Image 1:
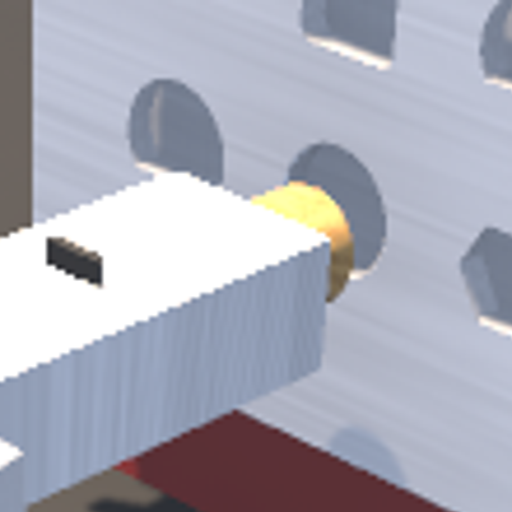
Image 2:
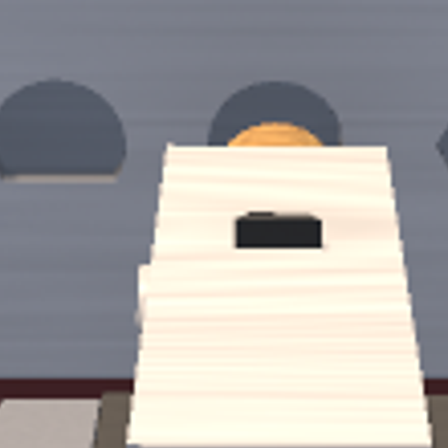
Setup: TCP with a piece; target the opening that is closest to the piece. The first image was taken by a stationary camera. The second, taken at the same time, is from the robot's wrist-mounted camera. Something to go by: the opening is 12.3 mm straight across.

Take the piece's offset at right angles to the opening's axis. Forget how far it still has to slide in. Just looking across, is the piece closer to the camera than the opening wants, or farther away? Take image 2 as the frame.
farther away
